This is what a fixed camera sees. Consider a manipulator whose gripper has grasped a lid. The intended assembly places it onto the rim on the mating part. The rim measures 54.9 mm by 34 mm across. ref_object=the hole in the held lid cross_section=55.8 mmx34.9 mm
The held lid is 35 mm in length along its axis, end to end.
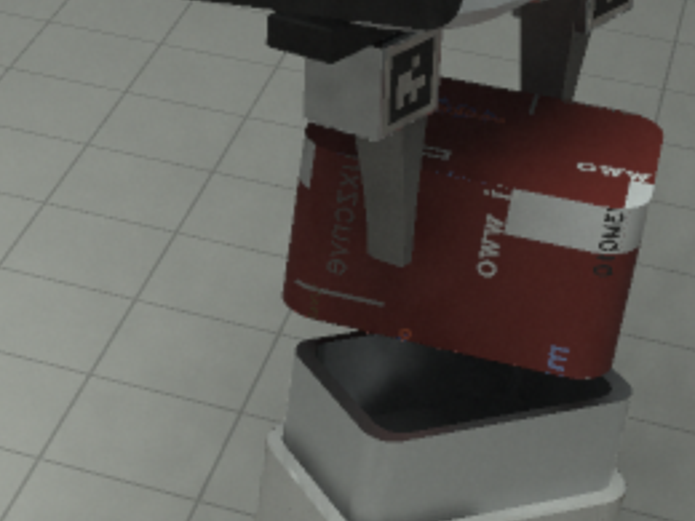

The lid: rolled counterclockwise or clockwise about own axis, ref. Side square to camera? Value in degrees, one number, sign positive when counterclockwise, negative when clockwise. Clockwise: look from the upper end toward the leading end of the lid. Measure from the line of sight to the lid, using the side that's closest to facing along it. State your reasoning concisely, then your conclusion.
Across its leading end, its midline runs from [296, 261] to [619, 332]
Square to the camera, that would run from [294, 267] to [619, 327]
So it's rolled about 4° clockwise
=> -4
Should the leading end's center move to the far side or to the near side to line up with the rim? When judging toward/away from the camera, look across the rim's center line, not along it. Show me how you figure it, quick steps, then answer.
Leading end at [454, 296], rim at [461, 369]
Gap along the axis ≈ 8.9 mm
Pushed straight on, it lands at [446, 336]
Its miss has a component of 29.5 px to the far side
Scale that way ≈ 2.84 px/mm
Offset = 29.5 / 2.84 = 10.4 mm
=> near side
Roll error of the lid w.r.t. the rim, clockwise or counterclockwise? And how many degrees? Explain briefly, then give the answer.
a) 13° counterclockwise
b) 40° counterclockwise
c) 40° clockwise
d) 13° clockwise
Across its leading end, its midline runs from [296, 261] to [619, 332]
Matched to the rim, that would run from [311, 319] to [591, 274]
So it's rolled about 40° clockwise
=> c
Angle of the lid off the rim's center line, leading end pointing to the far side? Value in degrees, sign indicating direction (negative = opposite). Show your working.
Leading end at [454, 296]
30 mm back along its center line: [480, 155]
If it were straight, that would be at [480, 155]
The difference has a component of 0.0 px to the far side
At about 2.52 px/mm, that's 0.0 / 2.52 = 0.0 mm
Its upper end leans asin(0.0 / 30) = 0° that way
=> 0
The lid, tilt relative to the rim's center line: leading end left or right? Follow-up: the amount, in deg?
0°
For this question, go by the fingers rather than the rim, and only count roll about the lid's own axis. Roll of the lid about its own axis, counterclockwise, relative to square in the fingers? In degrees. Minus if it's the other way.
24
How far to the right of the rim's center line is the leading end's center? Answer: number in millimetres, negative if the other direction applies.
-3.8
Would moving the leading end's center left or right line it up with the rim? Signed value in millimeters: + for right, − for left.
3.8
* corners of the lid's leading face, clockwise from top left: [318, 215], [629, 281], [607, 387], [273, 311]
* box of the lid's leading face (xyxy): [273, 215, 629, 387]
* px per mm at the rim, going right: 5.6
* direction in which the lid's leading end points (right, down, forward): [-0.03, 0.87, 0.50]
